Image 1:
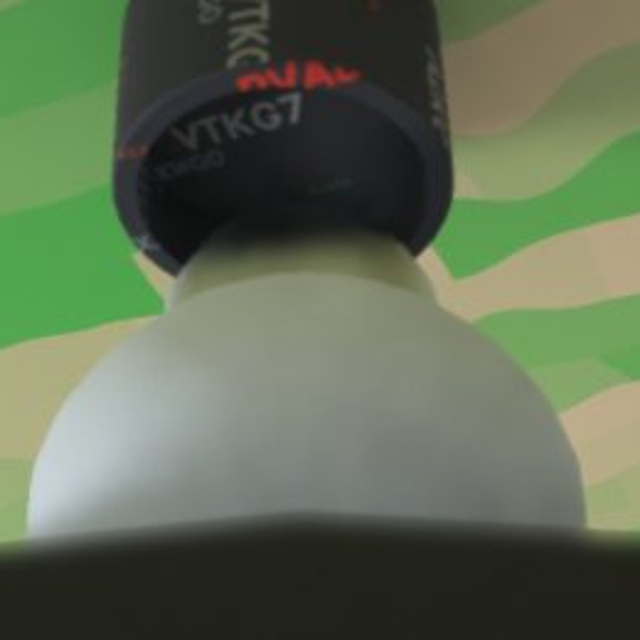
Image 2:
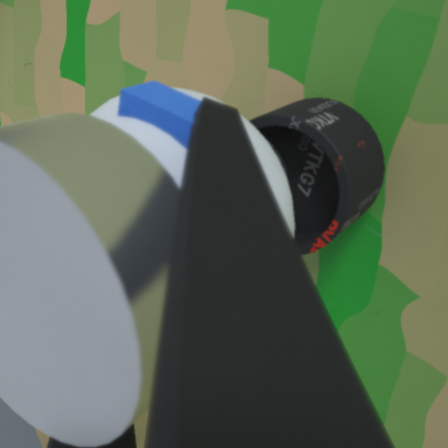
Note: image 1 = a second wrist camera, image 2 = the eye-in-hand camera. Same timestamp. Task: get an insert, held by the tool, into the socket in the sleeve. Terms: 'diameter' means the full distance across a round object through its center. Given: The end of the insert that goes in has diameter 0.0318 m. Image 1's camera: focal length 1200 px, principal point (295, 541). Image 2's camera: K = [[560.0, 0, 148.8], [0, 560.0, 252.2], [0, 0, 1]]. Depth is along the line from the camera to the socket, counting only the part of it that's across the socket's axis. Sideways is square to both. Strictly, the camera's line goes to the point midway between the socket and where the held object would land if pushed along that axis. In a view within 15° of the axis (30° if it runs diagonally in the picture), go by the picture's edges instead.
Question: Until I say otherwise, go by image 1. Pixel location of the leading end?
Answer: (300, 281)

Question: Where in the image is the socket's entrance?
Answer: (283, 200)

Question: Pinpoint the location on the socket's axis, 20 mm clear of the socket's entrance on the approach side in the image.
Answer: (285, 344)

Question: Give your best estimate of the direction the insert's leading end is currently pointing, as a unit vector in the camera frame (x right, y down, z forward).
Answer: [-0.02, -0.89, 0.45]

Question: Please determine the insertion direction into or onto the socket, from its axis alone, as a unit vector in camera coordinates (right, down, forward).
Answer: [-0.02, -0.89, 0.45]

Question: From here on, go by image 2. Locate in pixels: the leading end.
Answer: (243, 179)

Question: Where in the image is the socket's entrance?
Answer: (278, 188)

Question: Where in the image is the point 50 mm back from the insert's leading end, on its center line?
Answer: (115, 246)

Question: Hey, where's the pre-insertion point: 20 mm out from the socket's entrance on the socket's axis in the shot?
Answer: (238, 212)

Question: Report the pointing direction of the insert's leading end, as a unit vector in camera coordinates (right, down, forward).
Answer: [0.64, -0.37, 0.68]

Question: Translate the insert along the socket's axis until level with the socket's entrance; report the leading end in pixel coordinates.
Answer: (253, 173)

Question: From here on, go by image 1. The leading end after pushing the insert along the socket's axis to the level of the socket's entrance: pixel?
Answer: (299, 246)

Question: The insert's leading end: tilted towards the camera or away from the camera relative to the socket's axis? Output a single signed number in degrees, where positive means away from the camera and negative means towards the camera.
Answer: 0

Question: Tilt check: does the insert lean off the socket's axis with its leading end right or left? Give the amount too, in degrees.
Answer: 0°

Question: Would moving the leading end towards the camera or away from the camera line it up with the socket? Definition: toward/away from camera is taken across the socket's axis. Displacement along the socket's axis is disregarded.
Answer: Towards

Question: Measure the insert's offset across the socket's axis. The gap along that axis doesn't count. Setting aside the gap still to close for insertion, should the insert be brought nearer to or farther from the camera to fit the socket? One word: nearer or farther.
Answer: nearer
